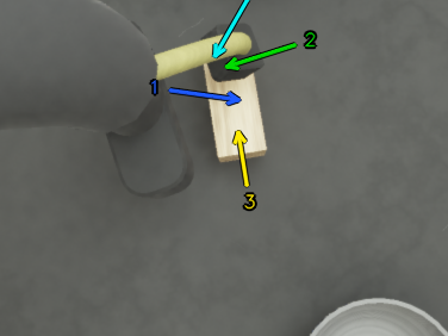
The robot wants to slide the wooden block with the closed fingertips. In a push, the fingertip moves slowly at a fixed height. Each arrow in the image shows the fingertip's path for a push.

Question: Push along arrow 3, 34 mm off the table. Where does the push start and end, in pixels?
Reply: From [246, 185] to [238, 132]

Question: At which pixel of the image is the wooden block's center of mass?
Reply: [233, 99]

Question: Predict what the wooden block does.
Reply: It slides along with almost no turn.
